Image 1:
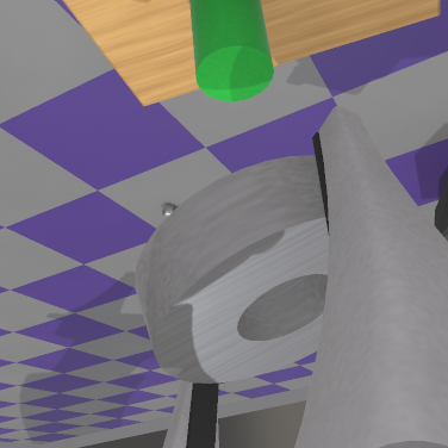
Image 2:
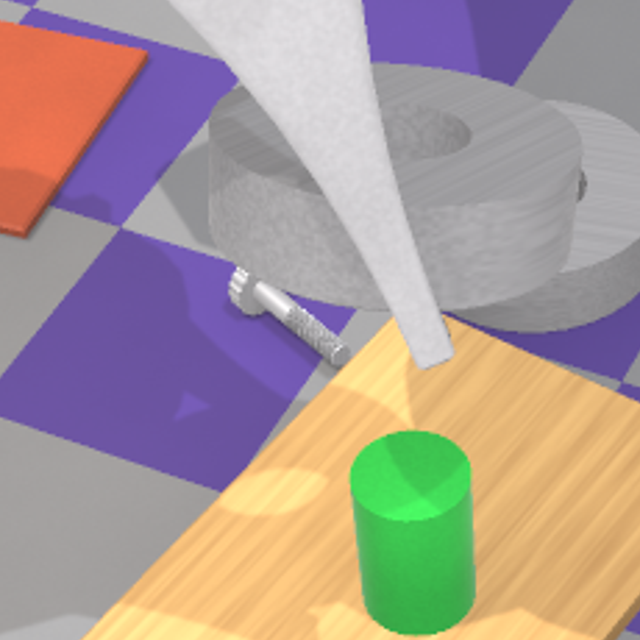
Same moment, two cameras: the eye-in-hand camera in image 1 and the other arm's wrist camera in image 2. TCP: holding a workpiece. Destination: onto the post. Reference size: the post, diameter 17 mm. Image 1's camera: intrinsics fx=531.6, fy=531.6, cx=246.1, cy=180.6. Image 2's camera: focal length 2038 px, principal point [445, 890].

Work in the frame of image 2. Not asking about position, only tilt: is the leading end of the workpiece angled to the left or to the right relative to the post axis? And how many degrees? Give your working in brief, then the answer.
Leading end at [391, 232]
10 mm back along its center line: [395, 150]
If it were straight, that would be at [385, 164]
The difference has a component of 10.7 px to the right
At about 8.51 px/mm, that's 10.7 / 8.51 = 1.3 mm
Its rear end leans asin(1.3 / 10) = 7° that way, so its leading end points to the left
So: Left, 7 deg
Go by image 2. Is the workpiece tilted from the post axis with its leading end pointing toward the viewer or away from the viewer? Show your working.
Leading end at [391, 232]
10 mm back along its center line: [395, 150]
If it were straight, that would be at [385, 164]
The difference has a component of 15.9 px away from the viewer
At about 5.61 px/mm, that's 15.9 / 5.61 = 2.8 mm
Its rear end leans asin(2.8 / 10) = 16° that way, so its leading end points toward the viewer
So: Toward
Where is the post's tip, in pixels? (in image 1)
[235, 75]
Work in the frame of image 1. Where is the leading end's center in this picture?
[259, 249]
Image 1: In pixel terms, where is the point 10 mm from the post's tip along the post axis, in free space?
[239, 110]
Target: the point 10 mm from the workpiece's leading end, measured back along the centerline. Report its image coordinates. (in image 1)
[282, 296]
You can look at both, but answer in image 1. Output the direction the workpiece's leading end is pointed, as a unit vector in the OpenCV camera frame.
[-0.37, -0.68, 0.63]
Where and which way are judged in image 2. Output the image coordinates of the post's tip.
[410, 475]
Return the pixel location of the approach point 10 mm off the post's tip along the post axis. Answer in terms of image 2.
[406, 422]
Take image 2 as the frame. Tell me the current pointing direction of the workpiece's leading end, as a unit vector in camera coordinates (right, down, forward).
[-0.07, 0.75, 0.66]
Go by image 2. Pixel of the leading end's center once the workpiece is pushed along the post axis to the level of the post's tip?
[409, 474]
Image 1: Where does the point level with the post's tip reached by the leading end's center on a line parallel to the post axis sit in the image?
[235, 74]
